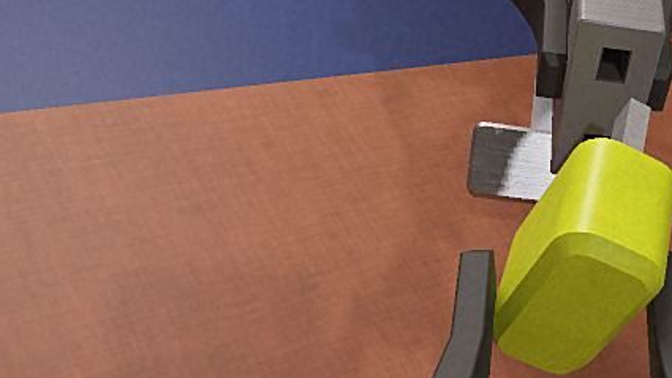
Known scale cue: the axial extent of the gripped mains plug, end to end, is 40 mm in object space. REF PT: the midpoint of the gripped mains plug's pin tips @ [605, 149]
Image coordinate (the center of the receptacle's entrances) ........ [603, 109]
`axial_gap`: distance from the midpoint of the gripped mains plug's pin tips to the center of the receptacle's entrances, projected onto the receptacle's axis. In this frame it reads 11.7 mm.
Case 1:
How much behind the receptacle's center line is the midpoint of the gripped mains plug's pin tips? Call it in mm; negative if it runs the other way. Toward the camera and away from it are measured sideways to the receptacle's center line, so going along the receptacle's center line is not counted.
-0.2
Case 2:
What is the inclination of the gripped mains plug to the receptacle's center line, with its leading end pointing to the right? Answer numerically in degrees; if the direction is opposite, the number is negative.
9
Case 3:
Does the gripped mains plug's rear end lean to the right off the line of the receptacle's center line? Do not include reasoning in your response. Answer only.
no
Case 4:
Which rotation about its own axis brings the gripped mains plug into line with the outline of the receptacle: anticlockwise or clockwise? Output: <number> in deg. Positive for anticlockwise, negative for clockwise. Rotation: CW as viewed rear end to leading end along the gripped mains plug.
17
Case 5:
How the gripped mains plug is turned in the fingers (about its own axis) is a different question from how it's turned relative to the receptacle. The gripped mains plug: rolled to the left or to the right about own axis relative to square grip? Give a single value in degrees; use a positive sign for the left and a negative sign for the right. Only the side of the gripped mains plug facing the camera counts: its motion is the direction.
-26
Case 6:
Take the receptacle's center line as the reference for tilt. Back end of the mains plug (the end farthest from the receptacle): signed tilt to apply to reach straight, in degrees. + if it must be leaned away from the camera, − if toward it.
2°
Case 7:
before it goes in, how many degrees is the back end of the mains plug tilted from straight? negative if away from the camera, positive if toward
+2°
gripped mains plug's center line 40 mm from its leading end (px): [568, 318]
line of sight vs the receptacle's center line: 41°
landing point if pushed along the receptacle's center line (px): [604, 108]
